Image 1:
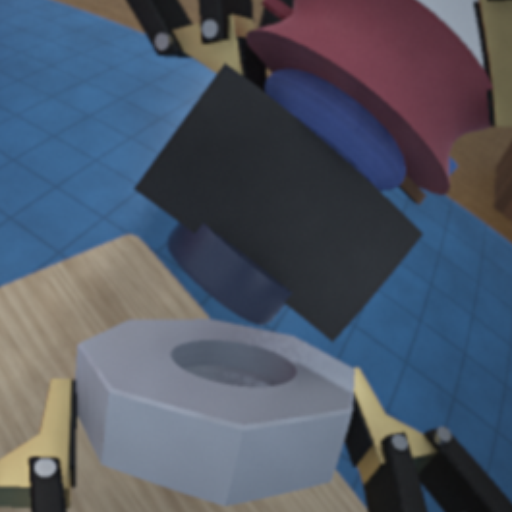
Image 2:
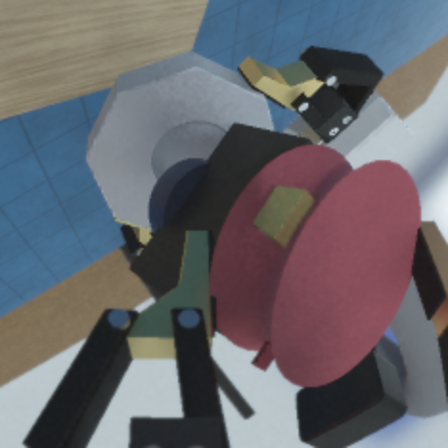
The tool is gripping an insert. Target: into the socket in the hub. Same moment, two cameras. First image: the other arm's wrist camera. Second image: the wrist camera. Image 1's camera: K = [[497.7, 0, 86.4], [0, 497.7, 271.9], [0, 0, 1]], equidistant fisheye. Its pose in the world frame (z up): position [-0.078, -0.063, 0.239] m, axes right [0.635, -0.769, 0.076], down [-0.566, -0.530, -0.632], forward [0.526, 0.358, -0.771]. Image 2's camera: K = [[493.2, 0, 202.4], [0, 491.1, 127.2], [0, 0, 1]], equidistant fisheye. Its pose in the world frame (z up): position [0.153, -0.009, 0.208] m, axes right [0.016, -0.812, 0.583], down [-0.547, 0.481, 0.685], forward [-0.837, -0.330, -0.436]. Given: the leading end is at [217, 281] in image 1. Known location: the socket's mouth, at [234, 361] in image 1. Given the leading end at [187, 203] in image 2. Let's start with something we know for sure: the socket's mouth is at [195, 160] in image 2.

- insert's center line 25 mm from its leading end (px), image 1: [282, 199]
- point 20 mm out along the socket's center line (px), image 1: [246, 282]
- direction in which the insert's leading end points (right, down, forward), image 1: [-0.55, 0.76, 0.35]
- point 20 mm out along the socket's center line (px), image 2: [203, 190]
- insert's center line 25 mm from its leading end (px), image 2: [235, 225]
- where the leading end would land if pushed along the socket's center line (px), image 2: [181, 172]
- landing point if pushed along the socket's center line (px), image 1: [206, 358]
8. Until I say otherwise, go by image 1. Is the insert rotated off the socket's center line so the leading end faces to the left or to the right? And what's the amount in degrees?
left, 32°
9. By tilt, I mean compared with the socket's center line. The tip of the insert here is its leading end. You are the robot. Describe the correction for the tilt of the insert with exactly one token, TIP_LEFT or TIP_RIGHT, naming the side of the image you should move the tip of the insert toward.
TIP_RIGHT
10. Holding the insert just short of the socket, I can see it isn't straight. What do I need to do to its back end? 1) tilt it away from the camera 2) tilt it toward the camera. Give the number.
1
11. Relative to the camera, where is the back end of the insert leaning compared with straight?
Toward the camera
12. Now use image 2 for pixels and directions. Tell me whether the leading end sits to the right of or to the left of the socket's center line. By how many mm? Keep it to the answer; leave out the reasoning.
left, 6.2 mm
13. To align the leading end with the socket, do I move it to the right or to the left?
right
